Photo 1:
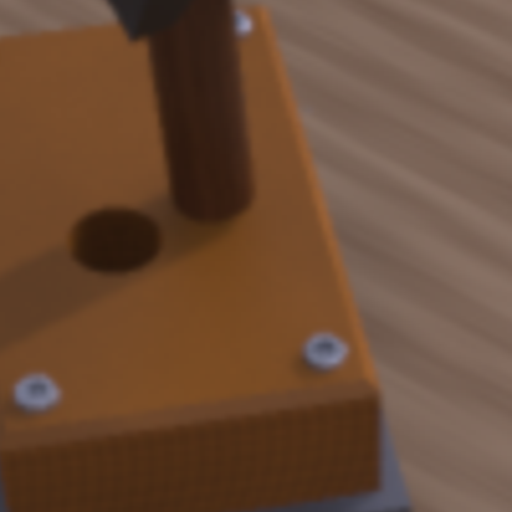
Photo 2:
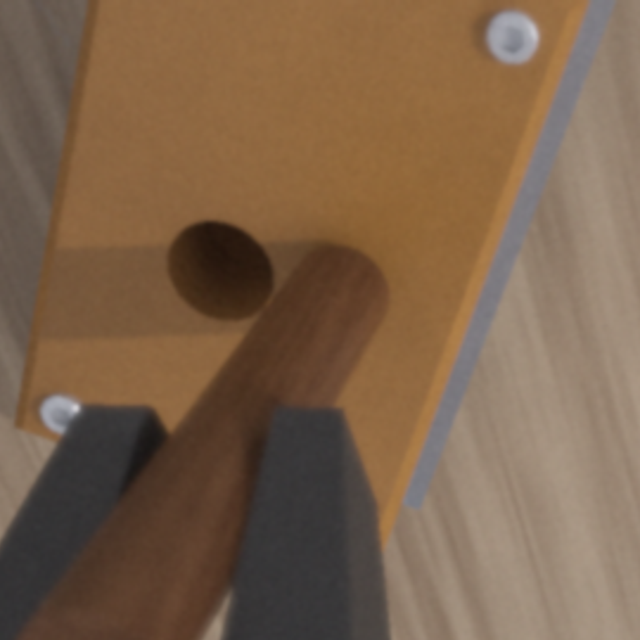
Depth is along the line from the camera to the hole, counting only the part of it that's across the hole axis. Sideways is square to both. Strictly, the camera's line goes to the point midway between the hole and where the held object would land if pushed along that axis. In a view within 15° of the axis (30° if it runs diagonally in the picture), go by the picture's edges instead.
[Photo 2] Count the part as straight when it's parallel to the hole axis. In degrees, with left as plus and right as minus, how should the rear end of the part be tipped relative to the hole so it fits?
-3°
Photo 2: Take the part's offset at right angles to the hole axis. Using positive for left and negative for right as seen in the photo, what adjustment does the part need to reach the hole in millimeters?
+11.2 mm
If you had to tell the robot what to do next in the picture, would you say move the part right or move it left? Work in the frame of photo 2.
I'd say move it left.
